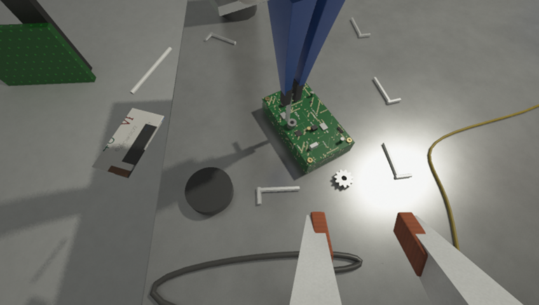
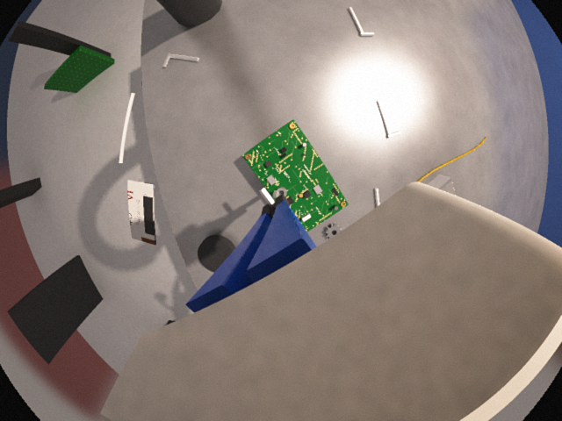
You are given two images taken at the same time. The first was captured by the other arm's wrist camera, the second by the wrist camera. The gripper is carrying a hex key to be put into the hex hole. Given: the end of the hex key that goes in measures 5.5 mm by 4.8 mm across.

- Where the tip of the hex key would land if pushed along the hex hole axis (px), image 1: [287, 121]
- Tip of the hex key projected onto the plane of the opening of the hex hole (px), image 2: [275, 192]
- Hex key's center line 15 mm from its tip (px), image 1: [288, 112]
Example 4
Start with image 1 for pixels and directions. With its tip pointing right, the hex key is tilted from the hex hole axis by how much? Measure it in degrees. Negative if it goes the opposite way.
0
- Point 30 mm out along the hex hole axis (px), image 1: [294, 107]
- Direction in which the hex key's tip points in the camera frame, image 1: [0.00, 0.46, 0.89]
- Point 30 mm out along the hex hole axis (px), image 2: [281, 200]
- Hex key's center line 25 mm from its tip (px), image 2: [274, 198]
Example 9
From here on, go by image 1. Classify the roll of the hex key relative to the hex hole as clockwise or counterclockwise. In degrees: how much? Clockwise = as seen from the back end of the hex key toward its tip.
Unclear from this view: probably between 27 deg clockwise and 20 deg counterclockwise. I'd look again from closer, or from another side.
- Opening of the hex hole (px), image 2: [281, 193]
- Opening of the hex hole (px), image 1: [292, 122]
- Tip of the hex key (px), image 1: [287, 120]
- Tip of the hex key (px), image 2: [275, 192]
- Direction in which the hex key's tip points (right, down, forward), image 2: [0.00, -0.29, 0.96]
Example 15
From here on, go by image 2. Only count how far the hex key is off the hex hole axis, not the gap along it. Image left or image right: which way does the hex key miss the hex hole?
Image left
